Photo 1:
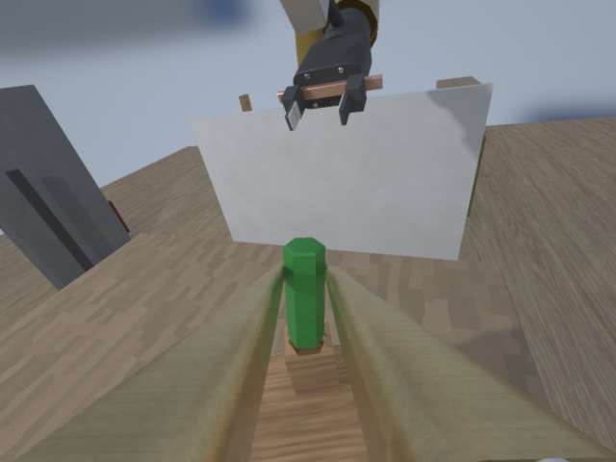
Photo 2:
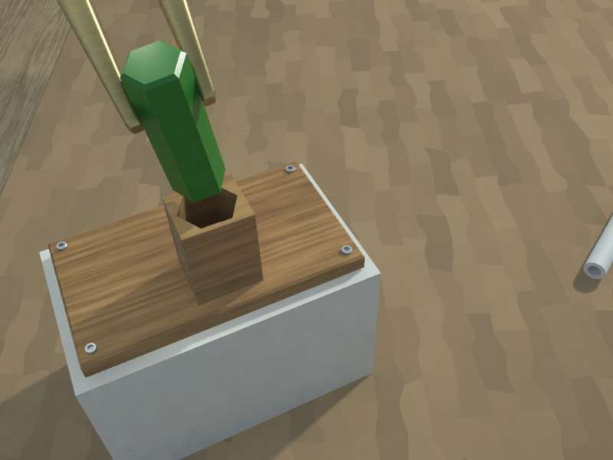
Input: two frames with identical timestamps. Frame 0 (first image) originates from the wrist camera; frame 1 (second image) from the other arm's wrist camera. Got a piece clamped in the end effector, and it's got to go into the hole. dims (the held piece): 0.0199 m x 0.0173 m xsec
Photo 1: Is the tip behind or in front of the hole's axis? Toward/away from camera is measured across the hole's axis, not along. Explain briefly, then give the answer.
Photo 1: tip at (306, 336), hole at (307, 338)
Photo 2: tip at (200, 181), hole at (207, 205)
Let g be the gap along the axis, d the offset away from photo 1's camera, and s the offset to the right in photo 1
s ≈ -0.6 mm
In photo 1 it looks 1.3 mm out along the axis: 0.58 g + 0.82 d = 1.3
In photo 2 it looks 8.8 mm out along the axis: 0.72 g - 0.65 d - 0.23 s = 8.8
Solving: g = 8.2 mm, d = -4.2 mm
Answer: In front
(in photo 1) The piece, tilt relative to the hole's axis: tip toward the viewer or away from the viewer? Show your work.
If it were straight, the piece would be seen about 36° from end-on
It's seen about 44° from end-on
Its top leans 44 - 36 = 8° away from the viewer, so its tip points toward the viewer
Answer: Toward
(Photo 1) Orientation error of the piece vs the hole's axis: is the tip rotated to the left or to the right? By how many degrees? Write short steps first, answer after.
Tip at (306, 336)
50 mm back along its center line: (304, 257)
If it were straight, that would be at (289, 268)
The difference has a component of 17.6 px to the right
At about 2.18 px/mm, that's 17.6 / 2.18 = 8.1 mm
Its top leans asin(8.1 / 50) = 9° that way, so its tip points to the left
Answer: Left, 9°
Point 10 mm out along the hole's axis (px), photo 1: (305, 327)
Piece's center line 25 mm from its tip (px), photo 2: (181, 135)
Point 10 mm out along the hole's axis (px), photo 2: (203, 185)
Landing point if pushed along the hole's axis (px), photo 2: (203, 198)
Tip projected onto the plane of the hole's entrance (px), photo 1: (308, 345)
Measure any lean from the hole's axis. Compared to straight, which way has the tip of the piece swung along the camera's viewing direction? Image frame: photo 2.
Away from the camera
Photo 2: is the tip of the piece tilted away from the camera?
yes
